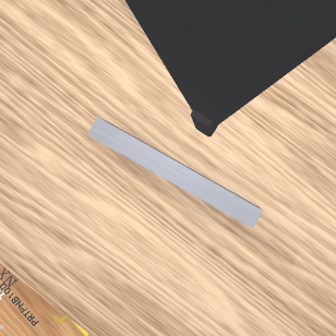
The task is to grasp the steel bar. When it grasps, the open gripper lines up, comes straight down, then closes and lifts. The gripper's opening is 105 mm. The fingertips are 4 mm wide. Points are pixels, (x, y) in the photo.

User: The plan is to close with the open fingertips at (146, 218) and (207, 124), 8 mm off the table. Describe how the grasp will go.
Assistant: It's held firmly, and lifts cleanly.
